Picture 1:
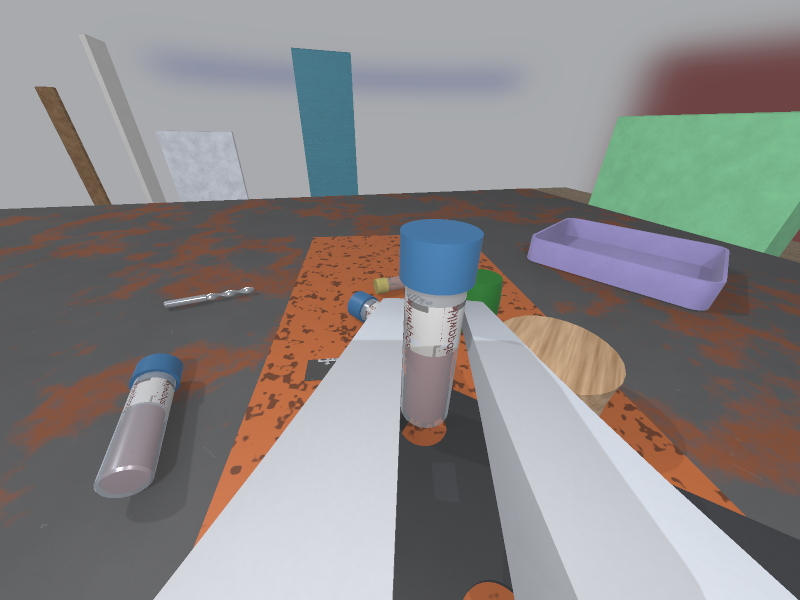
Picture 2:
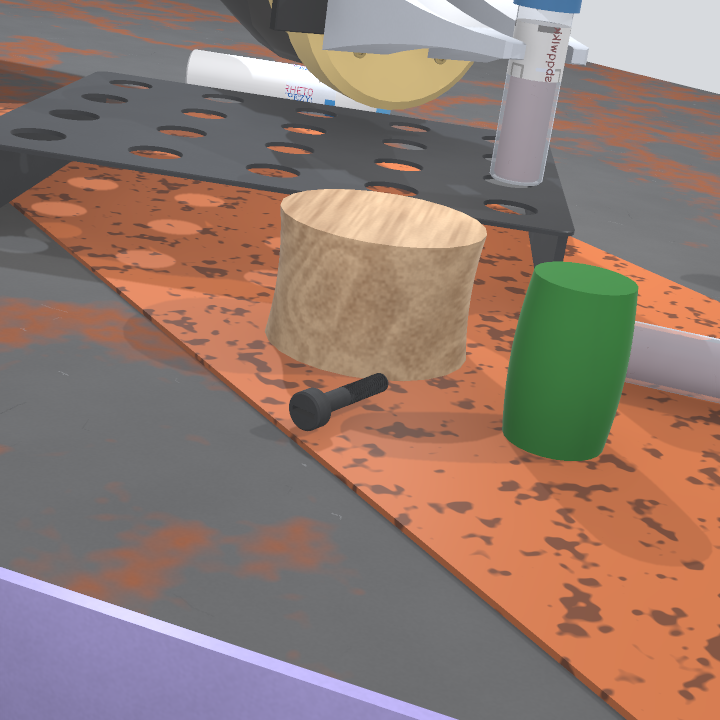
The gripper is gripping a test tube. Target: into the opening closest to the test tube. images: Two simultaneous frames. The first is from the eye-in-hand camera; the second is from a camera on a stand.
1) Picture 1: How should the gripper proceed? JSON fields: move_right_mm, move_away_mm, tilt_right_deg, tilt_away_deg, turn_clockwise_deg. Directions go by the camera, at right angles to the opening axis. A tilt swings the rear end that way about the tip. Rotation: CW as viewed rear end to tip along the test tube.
{"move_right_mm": 0.0, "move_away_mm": 0.3, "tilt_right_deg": 0, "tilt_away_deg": 0, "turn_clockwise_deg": 0}
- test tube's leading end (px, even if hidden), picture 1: (424, 408)
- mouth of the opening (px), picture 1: (422, 423)
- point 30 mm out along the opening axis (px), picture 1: (428, 365)
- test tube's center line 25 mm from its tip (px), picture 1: (429, 356)
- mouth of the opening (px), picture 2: (510, 207)
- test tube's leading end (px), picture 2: (515, 179)
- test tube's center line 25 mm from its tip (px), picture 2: (529, 101)
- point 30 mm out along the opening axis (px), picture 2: (527, 114)
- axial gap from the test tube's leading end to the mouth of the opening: 9 mm
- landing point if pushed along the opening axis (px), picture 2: (510, 206)
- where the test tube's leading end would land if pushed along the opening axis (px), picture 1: (422, 424)
